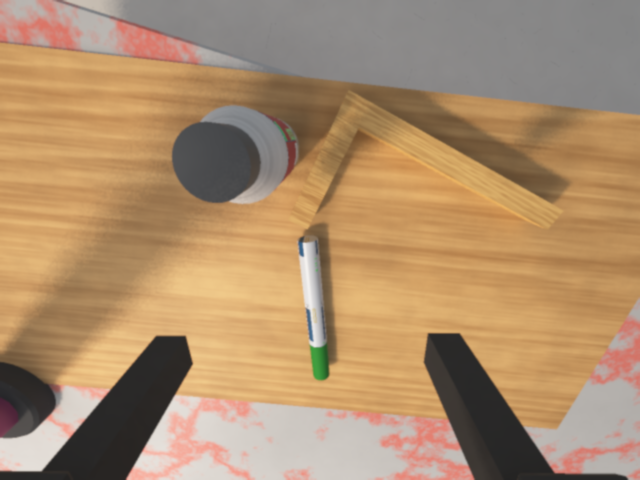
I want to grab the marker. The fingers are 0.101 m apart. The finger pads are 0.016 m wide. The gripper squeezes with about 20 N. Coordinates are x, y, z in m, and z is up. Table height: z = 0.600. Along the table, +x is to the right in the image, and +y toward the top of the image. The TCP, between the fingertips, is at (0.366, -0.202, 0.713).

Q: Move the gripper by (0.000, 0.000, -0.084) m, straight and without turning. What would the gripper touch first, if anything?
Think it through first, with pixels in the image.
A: Path of the gripper's tip: (306, 346) to (314, 261)
Height above the table: 0.113 m to 0.028 m
Nothing is in the way.
Answer: Nothing

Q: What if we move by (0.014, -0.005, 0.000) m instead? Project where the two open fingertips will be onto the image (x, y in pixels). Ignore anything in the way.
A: (224, 357) and (456, 355)

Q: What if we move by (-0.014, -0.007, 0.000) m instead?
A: (163, 359) and (390, 358)

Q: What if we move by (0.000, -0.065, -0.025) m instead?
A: (228, 401) and (394, 400)

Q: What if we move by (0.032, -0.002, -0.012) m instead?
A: (269, 333) and (482, 331)

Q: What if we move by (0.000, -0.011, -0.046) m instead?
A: (229, 306) and (395, 304)

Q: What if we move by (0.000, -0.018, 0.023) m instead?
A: (172, 429) and (439, 429)

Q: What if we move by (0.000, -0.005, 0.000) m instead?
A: (193, 357) and (422, 355)

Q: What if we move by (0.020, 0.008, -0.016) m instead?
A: (244, 310) and (457, 307)
